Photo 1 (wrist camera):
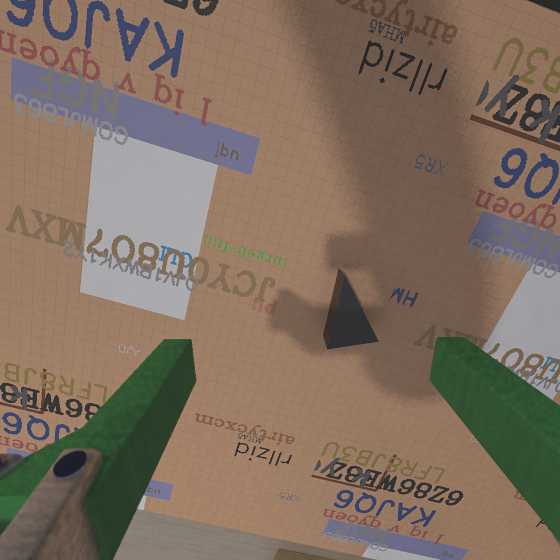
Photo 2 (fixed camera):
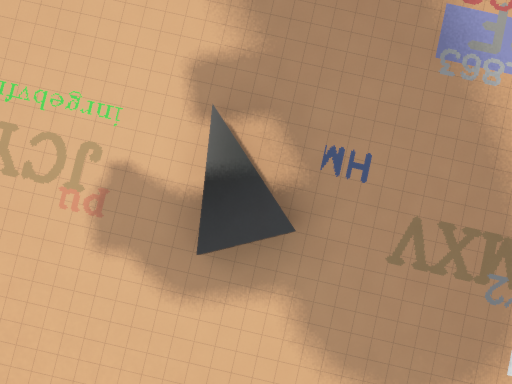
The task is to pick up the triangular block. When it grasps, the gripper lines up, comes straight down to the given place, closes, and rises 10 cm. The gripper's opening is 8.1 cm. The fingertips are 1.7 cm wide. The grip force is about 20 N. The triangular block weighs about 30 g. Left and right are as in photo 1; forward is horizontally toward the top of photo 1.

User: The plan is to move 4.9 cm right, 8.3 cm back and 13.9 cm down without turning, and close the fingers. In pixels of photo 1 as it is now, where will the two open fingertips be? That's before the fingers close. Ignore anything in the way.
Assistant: (302, 353) and (391, 352)

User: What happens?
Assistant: The fingers miss it, and close on air.
